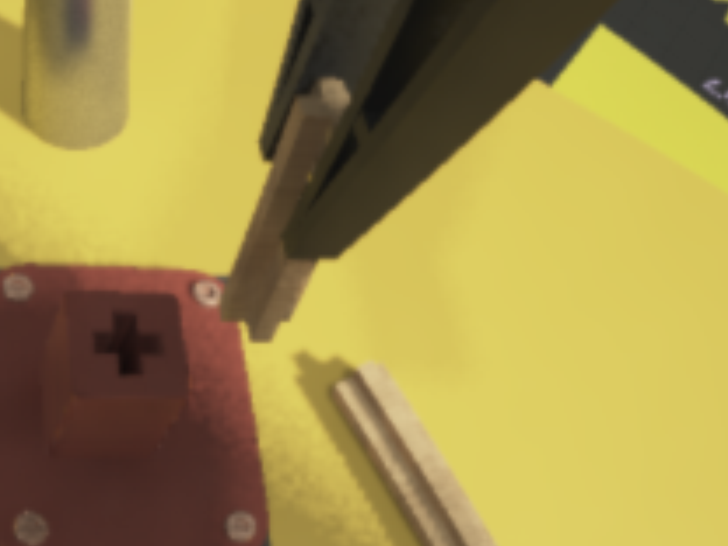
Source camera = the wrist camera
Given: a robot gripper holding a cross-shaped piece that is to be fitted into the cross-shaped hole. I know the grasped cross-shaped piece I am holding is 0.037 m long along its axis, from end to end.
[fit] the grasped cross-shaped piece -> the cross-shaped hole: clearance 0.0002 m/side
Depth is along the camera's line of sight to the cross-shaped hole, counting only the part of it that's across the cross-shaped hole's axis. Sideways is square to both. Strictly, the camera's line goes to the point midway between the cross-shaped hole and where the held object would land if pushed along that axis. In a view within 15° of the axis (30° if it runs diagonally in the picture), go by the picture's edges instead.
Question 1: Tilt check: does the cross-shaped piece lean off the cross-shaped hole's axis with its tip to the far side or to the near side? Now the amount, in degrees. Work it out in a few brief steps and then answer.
If it were straight, the cross-shaped piece would be seen about 37° from end-on
It's seen about 40° from end-on
Its rear end leans 40 - 37 = 3° to the far side, so its tip points to the near side
=> 3 degrees to the near side

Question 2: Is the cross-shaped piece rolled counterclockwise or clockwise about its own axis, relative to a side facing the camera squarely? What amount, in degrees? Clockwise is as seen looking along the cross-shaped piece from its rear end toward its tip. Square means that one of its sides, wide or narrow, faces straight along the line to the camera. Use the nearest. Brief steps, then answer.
Across its tip, its midline runs from (219, 312) to (286, 312)
Square to the camera, that would run from (221, 297) to (286, 328)
So it's rolled about 32° counterclockwise
=> 32 degrees counterclockwise

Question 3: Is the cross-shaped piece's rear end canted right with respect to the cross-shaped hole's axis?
No

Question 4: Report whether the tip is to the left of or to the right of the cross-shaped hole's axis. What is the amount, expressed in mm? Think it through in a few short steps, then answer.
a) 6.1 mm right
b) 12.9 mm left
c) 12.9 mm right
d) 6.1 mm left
Tip at (253, 312), cross-shaped hole at (128, 342)
Gap along the axis ≈ 10.8 mm
Pushed straight in, it lands at (228, 351)
Its miss has a component of 91.4 px right
Scale that way ≈ 7.06 px/mm
Offset = 91.4 / 7.06 = 12.9 mm
=> c
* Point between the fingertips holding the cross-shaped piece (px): (295, 200)
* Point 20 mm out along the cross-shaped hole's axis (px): (165, 264)
